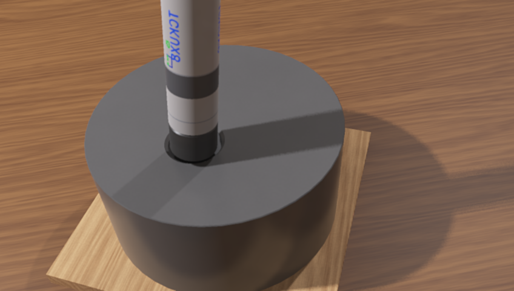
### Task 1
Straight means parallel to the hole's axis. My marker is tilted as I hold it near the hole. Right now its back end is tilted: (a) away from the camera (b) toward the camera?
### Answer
a
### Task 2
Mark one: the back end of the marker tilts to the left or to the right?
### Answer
right
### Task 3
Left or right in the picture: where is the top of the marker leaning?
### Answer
Right
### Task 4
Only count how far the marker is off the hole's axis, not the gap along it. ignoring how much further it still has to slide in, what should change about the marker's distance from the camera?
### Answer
make it farther
